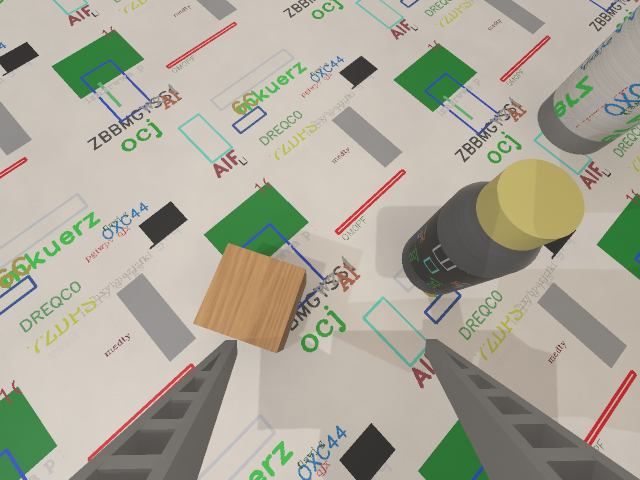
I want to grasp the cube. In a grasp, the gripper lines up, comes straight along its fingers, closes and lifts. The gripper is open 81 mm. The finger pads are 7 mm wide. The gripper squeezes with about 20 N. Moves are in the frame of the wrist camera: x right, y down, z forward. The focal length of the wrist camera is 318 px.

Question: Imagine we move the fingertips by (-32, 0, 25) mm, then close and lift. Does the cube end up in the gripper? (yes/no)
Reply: yes

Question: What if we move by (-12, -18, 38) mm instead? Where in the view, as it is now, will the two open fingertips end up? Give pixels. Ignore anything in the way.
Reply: (233, 290) and (381, 290)

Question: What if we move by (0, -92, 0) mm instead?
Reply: (237, 129) and (425, 132)

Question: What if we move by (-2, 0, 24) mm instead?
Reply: (246, 330) and (406, 330)

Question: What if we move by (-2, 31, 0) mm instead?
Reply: (232, 419) and (420, 416)

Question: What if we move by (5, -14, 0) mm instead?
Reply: (247, 313) and (435, 312)

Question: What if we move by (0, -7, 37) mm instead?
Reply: (254, 310) and (403, 310)
